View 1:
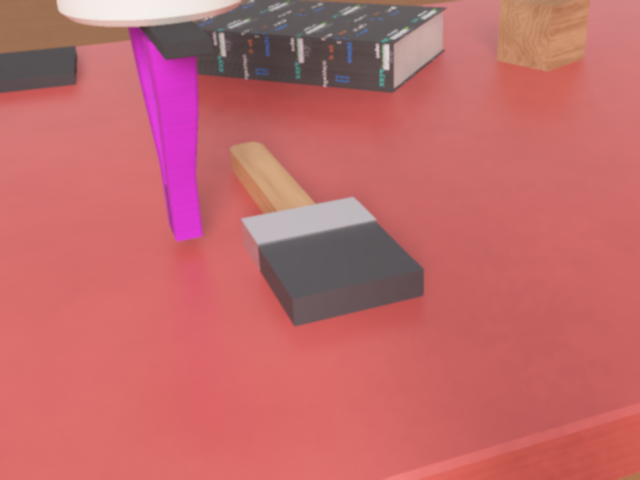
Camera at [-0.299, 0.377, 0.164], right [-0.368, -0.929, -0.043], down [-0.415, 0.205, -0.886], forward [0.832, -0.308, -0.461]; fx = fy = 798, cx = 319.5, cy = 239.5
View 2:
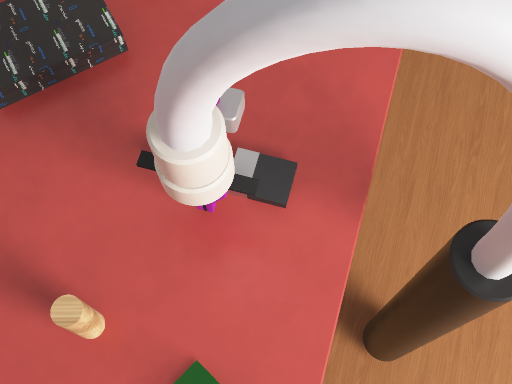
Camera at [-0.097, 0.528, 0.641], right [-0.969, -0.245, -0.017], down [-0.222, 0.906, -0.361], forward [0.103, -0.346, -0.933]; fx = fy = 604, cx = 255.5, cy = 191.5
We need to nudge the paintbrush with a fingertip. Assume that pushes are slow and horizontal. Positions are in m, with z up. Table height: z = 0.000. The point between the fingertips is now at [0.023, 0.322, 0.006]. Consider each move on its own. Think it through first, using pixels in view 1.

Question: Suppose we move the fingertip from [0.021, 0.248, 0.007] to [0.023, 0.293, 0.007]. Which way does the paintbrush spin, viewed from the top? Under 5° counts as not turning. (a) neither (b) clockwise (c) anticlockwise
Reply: Center of mass: [303, 226]
Path: [338, 197] to [247, 214]
Looking along the push, its line passes 0.022 m right of the center of mass.
Pushing on the right turns it counterclockwise.
Answer: c

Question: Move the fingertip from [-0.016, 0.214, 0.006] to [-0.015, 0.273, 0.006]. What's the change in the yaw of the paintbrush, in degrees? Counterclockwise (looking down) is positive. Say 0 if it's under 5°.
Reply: Center of mass: [303, 226]
Path: [440, 217] to [317, 242]
Looking along the push, its line passes 0.016 m left of the center of mass.
Pushing on the left turns it clockwise.
Answer: -15

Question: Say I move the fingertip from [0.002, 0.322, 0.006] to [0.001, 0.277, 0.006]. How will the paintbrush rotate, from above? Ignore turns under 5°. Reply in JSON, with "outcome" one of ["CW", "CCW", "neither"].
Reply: Center of mass: [303, 226]
Path: [195, 247] to [296, 227]
Looking along the push, its line passes 0.001 m left of the center of mass.
That leaves almost no lever to turn it.
Answer: {"outcome": "neither"}

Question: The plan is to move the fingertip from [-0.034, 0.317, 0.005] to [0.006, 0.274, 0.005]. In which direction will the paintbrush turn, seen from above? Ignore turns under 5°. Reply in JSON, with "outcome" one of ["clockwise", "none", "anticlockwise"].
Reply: Center of mass: [303, 226]
Path: [231, 286] to [297, 224]
Looking along the push, its line passes 0.005 m left of the center of mass.
The fingertip meets that side 45° from head-on, so it slides along it, and the force ends up near the center of mass.
Answer: {"outcome": "none"}

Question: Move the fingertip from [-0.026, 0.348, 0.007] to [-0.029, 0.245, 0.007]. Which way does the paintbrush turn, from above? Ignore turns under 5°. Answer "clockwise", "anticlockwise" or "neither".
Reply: Center of mass: [303, 226]
Path: [147, 292] to [391, 240]
Looking along the push, its line passes 0.029 m right of the center of mass.
Pushing on the right turns it counterclockwise.
Answer: anticlockwise

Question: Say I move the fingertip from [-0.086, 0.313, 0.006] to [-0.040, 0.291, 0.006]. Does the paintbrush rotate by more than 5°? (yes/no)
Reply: Center of mass: [303, 226]
Path: [283, 354] to [298, 277]
Looking along the push, its line passes 0.002 m right of the center of mass.
That leaves almost no lever to turn it.
Answer: no
